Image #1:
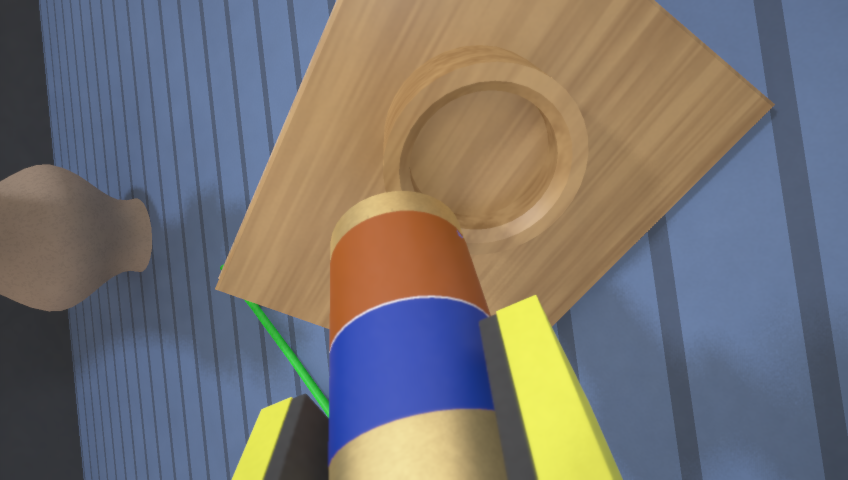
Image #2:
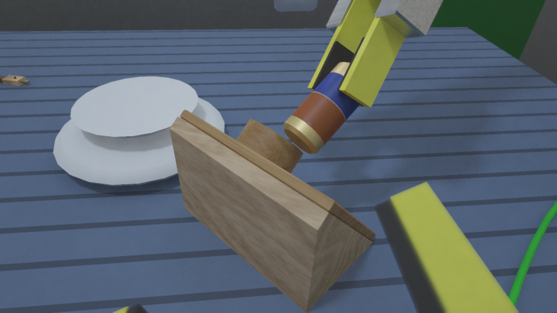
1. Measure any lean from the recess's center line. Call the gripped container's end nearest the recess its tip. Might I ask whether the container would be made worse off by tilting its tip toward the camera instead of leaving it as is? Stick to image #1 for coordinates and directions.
Yes

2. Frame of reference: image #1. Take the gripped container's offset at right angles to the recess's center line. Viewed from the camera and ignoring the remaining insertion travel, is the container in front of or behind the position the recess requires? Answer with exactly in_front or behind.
behind

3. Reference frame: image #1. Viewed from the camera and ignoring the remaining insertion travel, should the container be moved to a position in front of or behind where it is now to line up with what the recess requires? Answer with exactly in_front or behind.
in_front

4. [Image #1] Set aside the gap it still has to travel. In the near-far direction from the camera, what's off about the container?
It's too far from the camera.

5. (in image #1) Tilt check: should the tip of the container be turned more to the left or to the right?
right

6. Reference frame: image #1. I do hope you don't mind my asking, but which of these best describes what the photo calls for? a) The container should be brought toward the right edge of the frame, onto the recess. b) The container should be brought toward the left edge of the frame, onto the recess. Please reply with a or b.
a

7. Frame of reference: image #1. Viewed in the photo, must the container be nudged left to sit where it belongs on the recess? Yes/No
No
